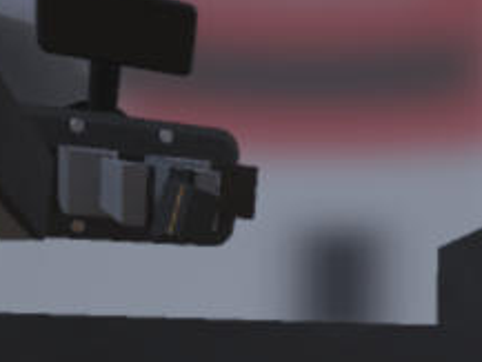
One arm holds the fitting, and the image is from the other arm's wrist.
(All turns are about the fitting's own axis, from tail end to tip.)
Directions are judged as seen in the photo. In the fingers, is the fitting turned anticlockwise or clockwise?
Clockwise
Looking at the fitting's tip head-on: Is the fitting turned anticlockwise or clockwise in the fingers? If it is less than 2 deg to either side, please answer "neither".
Clockwise
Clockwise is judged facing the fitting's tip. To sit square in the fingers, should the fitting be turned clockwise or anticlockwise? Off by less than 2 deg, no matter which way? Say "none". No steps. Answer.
Anticlockwise
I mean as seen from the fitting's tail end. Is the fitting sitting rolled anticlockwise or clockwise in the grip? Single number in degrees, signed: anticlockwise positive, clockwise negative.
14
